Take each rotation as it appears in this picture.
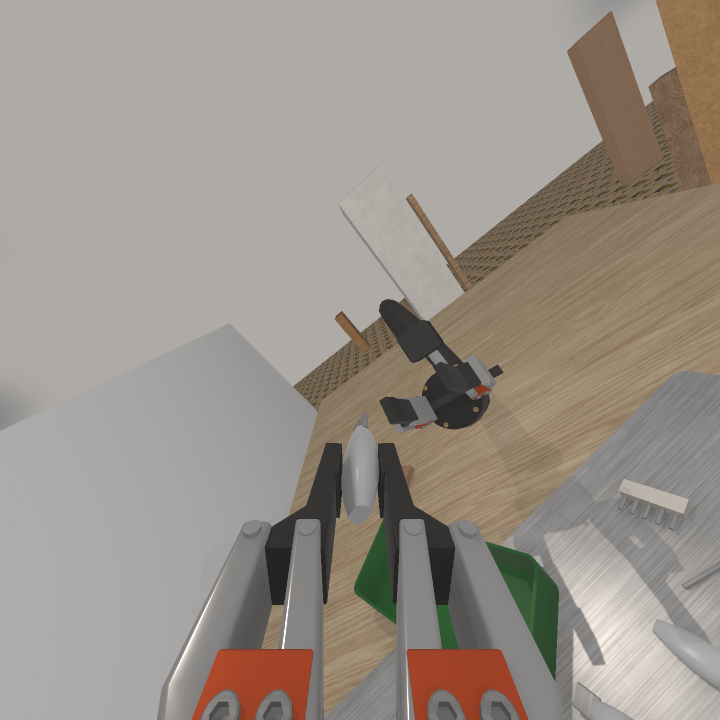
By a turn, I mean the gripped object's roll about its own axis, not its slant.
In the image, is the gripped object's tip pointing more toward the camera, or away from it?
away
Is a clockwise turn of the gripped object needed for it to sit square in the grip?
no
